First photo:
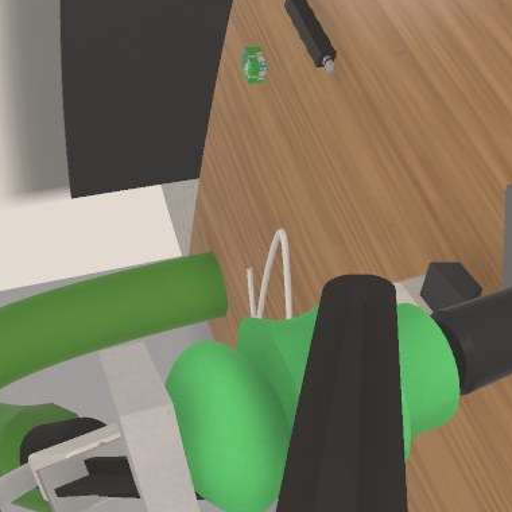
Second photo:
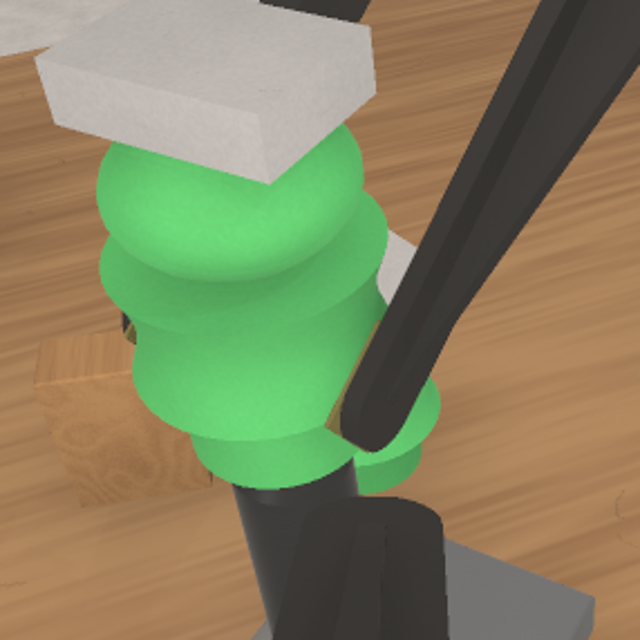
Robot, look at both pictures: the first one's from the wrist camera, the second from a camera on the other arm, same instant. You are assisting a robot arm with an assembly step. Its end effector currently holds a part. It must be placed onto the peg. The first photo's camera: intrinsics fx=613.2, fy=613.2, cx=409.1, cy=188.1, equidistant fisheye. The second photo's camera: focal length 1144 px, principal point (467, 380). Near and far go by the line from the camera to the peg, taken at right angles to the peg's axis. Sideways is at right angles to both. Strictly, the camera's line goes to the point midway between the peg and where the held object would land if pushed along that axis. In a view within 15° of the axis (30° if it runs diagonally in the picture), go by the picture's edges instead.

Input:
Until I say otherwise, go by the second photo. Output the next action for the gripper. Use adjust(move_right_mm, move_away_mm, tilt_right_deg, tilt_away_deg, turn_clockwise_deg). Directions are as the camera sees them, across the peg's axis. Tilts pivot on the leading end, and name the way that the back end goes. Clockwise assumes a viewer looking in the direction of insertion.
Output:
adjust(0.0, 0.1, 0, 0, 0)
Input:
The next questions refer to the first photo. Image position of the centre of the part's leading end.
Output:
(420, 364)
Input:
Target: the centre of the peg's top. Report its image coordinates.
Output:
(443, 355)
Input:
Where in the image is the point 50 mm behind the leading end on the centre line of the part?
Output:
(217, 431)
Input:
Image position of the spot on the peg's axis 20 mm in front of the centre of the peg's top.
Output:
(372, 381)
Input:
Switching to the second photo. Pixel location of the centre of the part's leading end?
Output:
(282, 423)
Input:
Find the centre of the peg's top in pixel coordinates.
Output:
(288, 450)
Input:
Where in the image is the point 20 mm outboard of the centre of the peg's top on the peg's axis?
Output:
(270, 364)
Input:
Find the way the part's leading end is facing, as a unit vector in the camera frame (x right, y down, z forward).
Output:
[0.04, 0.74, 0.67]
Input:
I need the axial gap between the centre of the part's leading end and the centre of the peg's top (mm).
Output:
6.8 mm
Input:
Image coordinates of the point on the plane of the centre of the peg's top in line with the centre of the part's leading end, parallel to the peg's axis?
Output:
(288, 451)
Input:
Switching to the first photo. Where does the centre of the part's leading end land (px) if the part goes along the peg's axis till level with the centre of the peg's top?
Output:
(443, 355)
